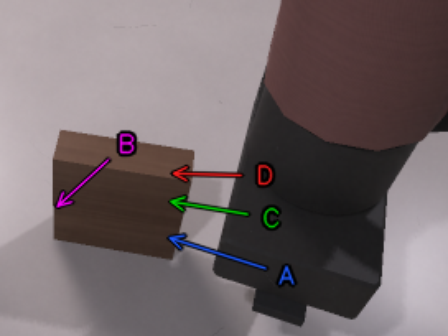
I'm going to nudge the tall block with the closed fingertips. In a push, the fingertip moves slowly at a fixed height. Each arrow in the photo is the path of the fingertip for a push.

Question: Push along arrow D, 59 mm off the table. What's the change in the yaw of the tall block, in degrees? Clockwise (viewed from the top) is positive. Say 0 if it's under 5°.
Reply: 0
